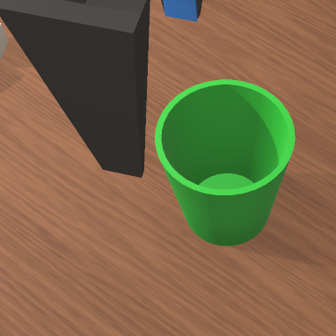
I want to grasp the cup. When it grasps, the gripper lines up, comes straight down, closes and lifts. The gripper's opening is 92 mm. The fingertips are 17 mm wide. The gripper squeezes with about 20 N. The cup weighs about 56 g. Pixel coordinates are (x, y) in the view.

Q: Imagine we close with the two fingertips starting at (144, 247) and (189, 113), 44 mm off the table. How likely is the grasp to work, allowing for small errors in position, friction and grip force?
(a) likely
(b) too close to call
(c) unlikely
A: b
